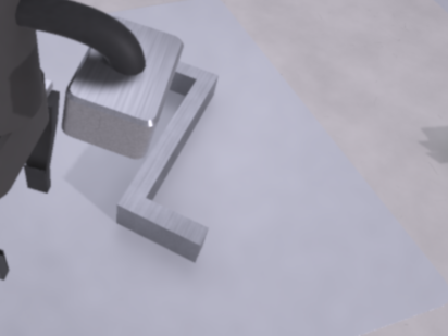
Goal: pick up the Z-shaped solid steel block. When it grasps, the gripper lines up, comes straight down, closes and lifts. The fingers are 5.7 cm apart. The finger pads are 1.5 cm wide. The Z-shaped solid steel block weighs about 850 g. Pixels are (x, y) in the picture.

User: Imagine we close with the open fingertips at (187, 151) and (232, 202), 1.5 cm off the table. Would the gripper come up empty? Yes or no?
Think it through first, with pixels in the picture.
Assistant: Way in: a finger hits the Z-shaped solid steel block at (178, 142).
Answer: Yes
